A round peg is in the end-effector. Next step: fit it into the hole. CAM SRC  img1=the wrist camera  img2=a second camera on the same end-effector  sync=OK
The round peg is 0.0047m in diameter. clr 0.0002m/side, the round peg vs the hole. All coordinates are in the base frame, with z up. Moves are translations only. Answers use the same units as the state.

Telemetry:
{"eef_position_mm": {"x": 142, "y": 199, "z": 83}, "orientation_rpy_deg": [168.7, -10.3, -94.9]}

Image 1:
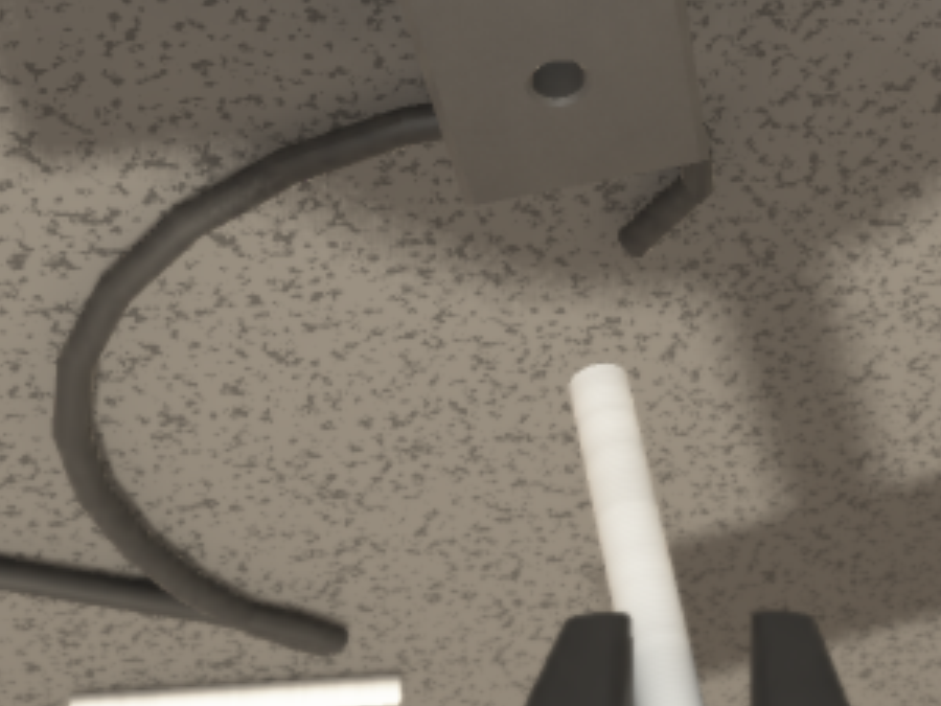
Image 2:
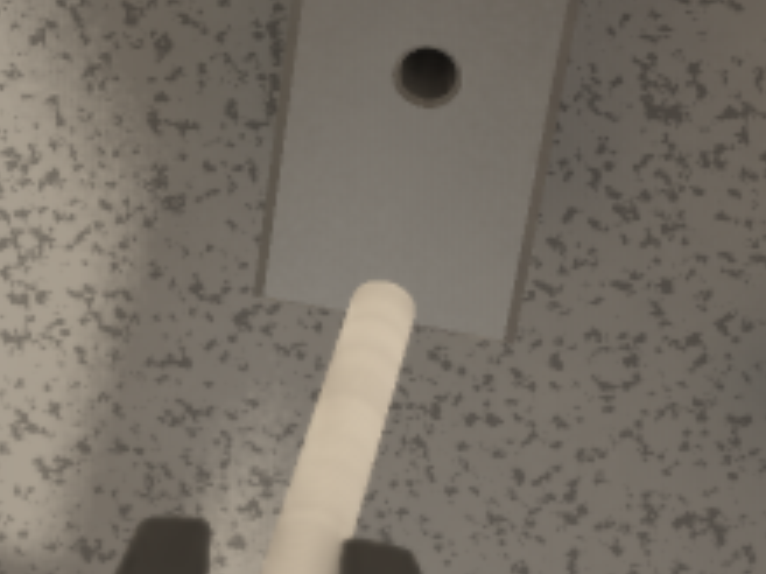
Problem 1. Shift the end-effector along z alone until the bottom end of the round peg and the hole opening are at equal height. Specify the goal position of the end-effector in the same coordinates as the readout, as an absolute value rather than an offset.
{"x": 142, "y": 199, "z": 49}

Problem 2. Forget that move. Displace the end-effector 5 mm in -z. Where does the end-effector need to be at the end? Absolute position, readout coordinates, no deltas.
{"x": 142, "y": 199, "z": 78}
